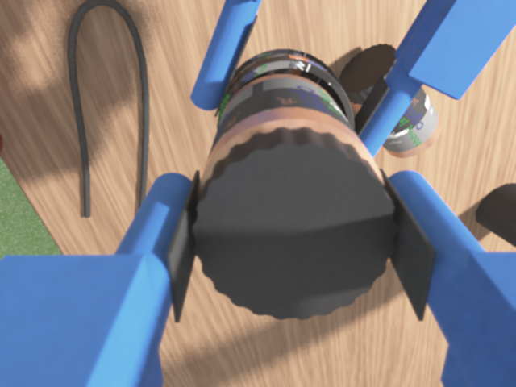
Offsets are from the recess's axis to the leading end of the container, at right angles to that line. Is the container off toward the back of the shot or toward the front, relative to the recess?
Toward the front

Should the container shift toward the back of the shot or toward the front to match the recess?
Toward the back

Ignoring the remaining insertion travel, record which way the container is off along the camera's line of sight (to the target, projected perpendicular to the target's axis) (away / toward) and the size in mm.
Toward, 1 mm

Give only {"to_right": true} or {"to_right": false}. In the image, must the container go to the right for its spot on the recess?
{"to_right": true}
